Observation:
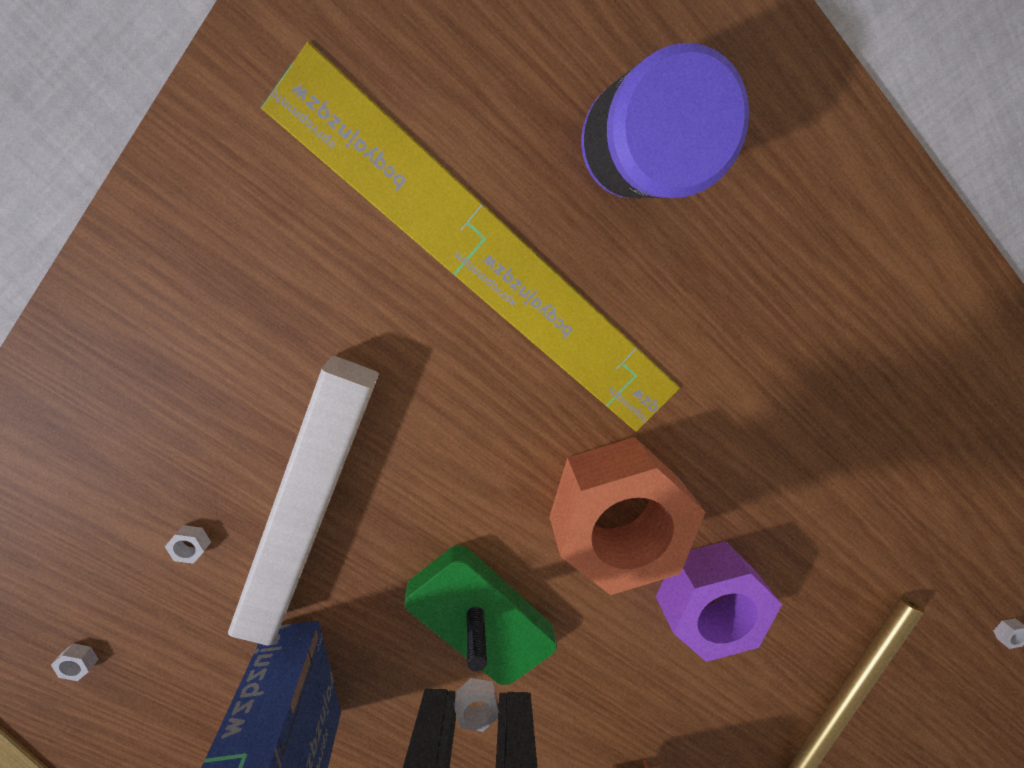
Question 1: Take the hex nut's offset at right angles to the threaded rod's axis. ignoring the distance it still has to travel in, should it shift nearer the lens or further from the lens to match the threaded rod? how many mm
further from the lens, 13.9 mm
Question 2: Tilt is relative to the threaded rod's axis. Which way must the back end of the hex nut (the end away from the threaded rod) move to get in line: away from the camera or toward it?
Away from the camera
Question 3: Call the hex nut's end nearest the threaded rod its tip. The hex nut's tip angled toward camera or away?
away
